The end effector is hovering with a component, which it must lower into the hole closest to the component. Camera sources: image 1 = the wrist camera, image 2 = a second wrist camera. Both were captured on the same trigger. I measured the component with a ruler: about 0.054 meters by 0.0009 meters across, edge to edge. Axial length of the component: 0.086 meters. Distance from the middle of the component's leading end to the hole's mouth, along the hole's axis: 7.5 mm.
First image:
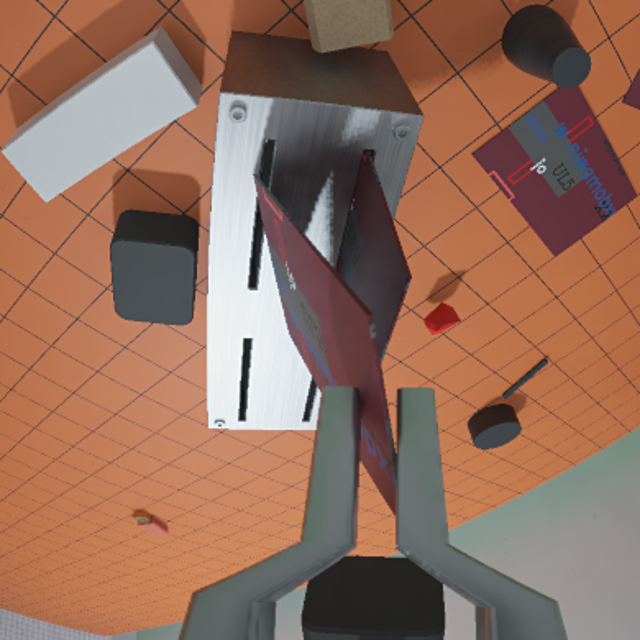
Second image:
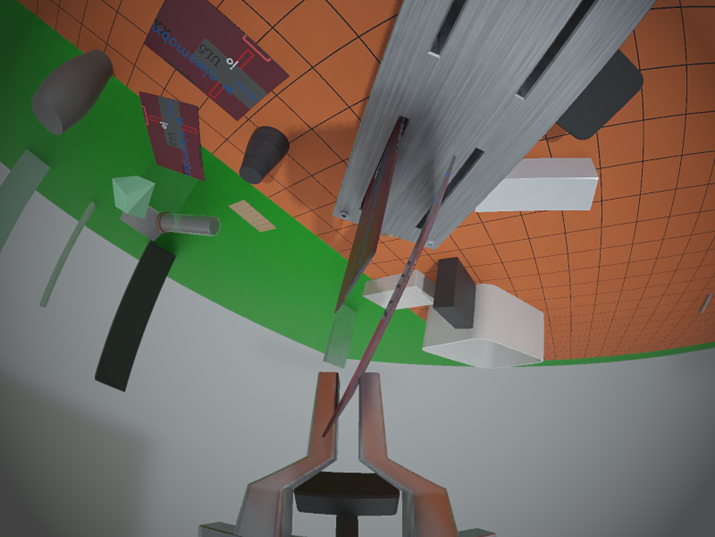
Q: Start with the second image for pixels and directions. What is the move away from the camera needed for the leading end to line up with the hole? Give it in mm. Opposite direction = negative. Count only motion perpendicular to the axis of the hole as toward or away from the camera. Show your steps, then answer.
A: The second image: leading end at [442, 194], hole at [444, 195]
The first image: leading end at [272, 259], hole at [259, 222]
Let g be the gap along the axis, d the offset away from the second image's camera, and s the offset to the right in the second image
s ≈ -0.8 mm
In the second image it looks -0.5 mm out along the axis: 0.74 g + 0.67 d = -0.5
In the first image it looks 11.1 mm out along the axis: 0.6 g - 0.76 d + 0.25 s = 11.1
Solving: g = 7.5 mm, d = -9.0 mm
So: 9.0

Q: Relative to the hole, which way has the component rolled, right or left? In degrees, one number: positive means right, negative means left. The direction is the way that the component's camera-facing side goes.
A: -15

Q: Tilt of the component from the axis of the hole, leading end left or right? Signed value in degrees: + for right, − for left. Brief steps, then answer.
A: Leading end at [442, 194]
50 mm back along its center line: [387, 319]
If it were straight, that would be at [428, 324]
The difference has a component of 44.6 px left
At about 3.16 px/mm, that's 44.6 / 3.16 = 14.1 mm
Its rear end leans asin(14.1 / 50) = 16° that way, so its leading end points right
So: 16

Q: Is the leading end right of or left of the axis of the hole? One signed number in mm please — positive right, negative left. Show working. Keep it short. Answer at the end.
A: Leading end at [442, 194], hole at [444, 195]
Gap along the axis ≈ 7.5 mm
Pushed straight in, it lands at [443, 180]
Its miss has a component of 1.9 px left
Scale that way ≈ 2.48 px/mm
Offset = 1.9 / 2.48 = 0.8 mm
So: -0.8

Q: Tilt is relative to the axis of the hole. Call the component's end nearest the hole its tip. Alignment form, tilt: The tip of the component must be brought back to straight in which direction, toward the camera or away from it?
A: The tip must be brought back 14° away from the camera.

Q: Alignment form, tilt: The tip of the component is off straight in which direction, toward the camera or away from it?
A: The tip is off straight by 14° toward the camera.

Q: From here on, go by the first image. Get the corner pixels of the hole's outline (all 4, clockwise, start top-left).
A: [265, 140], [275, 141], [256, 289], [248, 288]

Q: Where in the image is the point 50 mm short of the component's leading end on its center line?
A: [324, 343]

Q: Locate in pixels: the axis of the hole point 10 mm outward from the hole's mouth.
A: [260, 243]

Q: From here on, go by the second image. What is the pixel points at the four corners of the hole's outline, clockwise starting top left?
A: [476, 149], [482, 152], [420, 229], [415, 228]

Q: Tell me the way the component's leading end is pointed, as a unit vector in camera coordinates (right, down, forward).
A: [0.43, -0.89, 0.13]

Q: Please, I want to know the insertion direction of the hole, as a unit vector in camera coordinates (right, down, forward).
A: [0.22, -0.87, 0.43]

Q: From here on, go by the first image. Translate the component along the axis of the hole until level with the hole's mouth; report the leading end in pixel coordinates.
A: [271, 243]
